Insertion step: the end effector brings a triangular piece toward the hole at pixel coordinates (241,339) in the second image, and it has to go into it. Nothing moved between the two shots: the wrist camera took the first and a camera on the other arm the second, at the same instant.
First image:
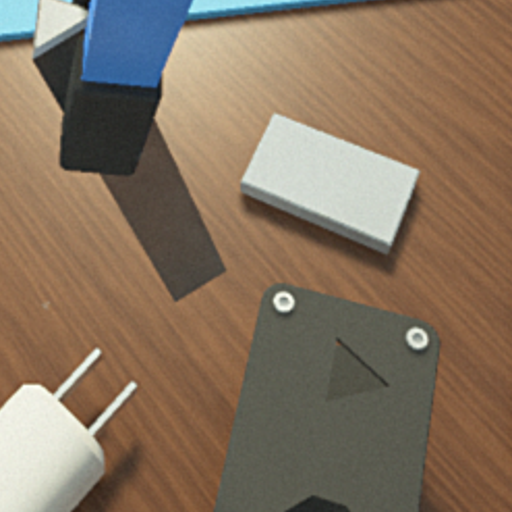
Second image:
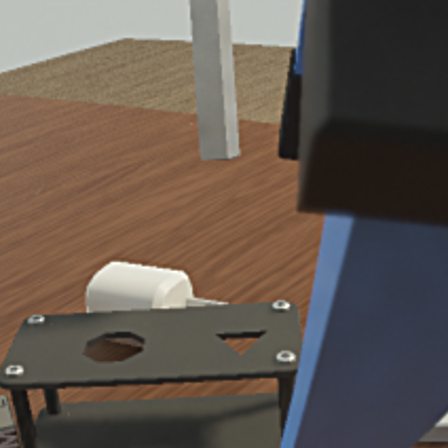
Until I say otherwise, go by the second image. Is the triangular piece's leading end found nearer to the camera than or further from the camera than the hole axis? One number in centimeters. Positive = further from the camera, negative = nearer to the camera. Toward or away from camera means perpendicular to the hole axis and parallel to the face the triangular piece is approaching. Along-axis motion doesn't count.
3.77
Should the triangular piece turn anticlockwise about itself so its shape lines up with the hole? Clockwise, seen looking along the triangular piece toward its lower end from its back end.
no
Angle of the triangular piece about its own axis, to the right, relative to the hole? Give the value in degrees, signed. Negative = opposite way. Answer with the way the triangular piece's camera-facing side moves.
15
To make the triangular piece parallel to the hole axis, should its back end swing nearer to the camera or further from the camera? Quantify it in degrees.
13° nearer
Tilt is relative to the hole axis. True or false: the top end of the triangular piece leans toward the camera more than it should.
False
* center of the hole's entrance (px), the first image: [351, 374]
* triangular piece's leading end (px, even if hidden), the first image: [193, 274]
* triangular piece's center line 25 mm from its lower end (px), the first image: [164, 220]
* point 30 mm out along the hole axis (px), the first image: [368, 333]
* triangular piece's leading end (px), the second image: [222, 159]
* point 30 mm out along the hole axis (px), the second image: [233, 246]
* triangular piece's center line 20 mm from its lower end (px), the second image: [218, 96]
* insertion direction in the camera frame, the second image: [0.07, 0.91, 0.40]
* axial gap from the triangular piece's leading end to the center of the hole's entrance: 4.37 cm
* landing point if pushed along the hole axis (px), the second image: [232, 285]
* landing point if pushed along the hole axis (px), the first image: [193, 340]
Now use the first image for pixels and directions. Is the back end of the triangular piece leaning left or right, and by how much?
Left, 13°
